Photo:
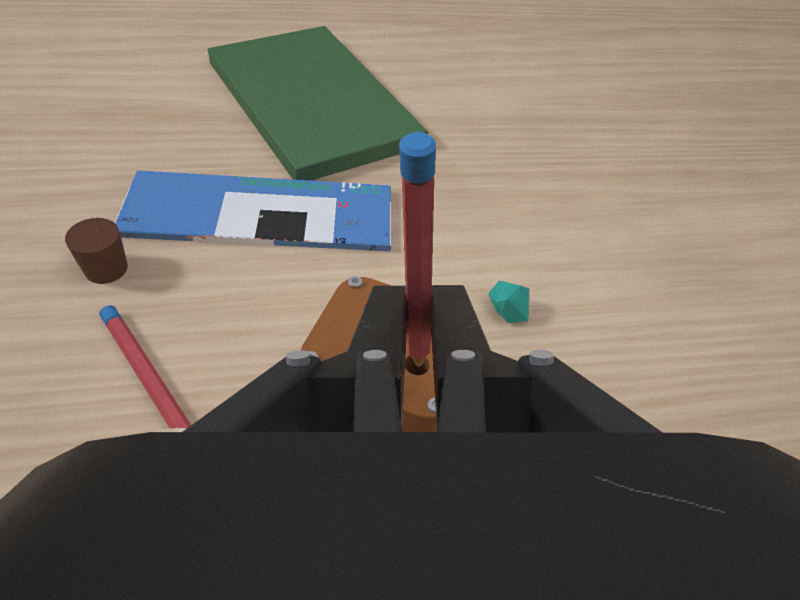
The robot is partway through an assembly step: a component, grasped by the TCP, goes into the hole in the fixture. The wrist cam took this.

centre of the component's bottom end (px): [419, 367]
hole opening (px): [417, 364]
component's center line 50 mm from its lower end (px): [418, 271]
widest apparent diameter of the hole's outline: 25 px
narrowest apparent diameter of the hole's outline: 21 px
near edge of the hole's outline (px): [415, 374]
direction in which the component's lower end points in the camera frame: [0.03, 0.60, 0.80]
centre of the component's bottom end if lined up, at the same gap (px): [420, 347]
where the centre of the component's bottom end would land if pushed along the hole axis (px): [415, 384]
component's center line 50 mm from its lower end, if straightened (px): [439, 265]

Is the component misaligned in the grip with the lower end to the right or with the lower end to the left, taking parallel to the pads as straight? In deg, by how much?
0°

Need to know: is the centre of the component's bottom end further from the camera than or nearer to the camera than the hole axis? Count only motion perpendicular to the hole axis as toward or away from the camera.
nearer

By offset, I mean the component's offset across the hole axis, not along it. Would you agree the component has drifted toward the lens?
Yes

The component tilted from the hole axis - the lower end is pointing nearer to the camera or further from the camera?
further
